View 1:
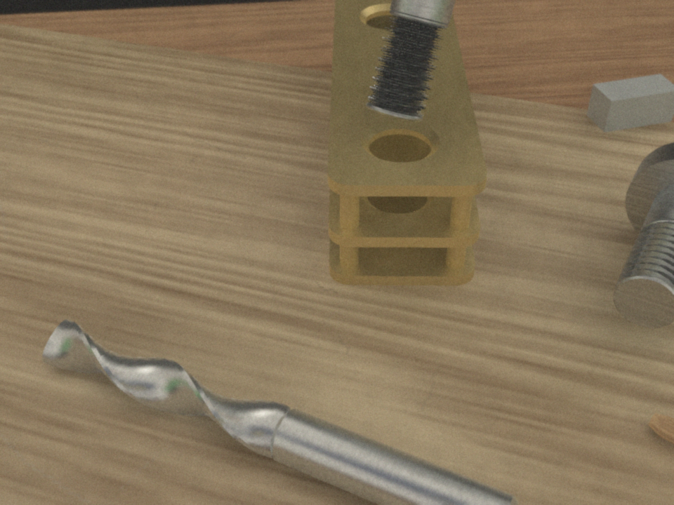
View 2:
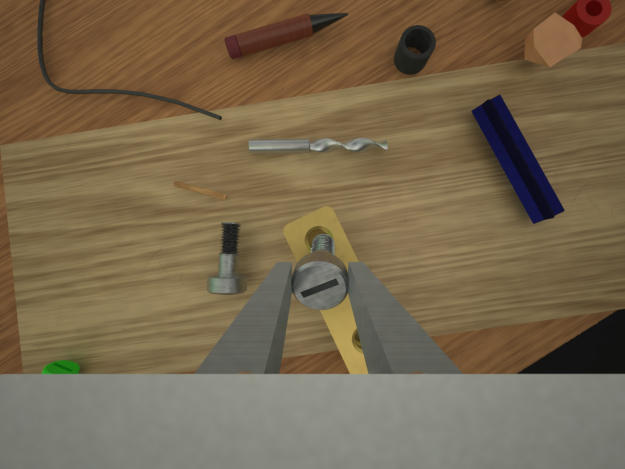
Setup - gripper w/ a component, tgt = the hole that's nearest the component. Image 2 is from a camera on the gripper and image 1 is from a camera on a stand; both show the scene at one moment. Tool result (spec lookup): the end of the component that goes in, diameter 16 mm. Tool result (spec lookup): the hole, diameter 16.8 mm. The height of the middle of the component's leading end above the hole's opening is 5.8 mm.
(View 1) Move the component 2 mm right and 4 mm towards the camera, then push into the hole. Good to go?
No. Swing the component's back end 12 degrees left and 24 degrees towards the camera, pivoting on its tip. Then make that move, and push it straight in.
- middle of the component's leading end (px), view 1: (393, 113)
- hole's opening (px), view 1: (400, 140)
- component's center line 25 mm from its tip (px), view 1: (419, 17)
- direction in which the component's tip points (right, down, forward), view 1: [-0.24, 0.93, 0.28]
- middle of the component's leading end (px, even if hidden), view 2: (323, 243)
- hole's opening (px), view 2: (319, 240)
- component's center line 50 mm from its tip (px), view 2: (319, 283)
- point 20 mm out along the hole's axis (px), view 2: (318, 239)
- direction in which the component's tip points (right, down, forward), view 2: [0.07, -0.41, 0.91]
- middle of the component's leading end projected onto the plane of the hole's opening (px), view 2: (323, 243)
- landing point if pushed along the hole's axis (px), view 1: (392, 132)
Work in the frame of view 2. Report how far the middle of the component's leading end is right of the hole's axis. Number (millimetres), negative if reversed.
3
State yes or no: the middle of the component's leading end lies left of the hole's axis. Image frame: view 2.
no
